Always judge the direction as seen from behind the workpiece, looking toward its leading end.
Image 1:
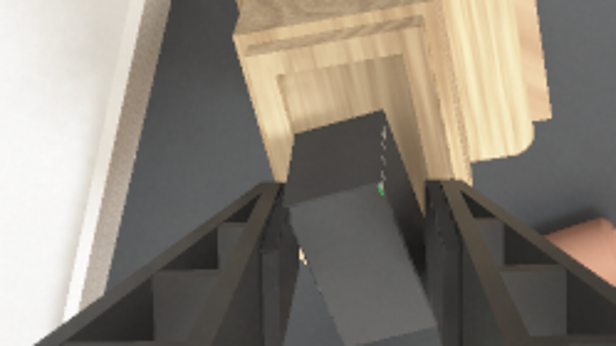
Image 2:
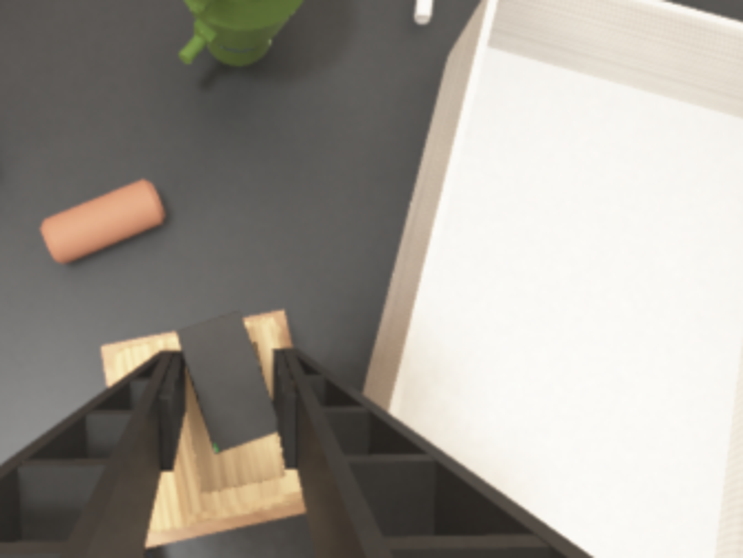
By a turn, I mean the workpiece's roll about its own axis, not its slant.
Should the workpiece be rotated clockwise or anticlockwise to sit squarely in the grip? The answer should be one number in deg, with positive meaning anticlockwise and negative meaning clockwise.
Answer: -18
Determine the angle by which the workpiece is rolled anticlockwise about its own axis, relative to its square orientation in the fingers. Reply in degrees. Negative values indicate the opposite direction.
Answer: 18
